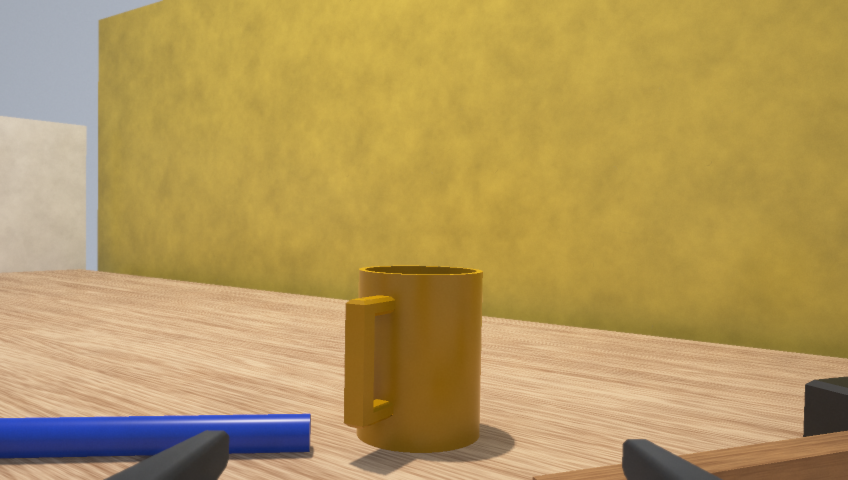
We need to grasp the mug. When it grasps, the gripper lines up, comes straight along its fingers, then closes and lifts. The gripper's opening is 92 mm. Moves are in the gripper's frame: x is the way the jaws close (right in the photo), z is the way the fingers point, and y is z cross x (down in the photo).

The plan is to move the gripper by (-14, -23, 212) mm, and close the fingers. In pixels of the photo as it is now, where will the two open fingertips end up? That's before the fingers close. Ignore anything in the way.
(316, 275) and (488, 279)

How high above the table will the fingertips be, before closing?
94 mm

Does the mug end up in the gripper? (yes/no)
no
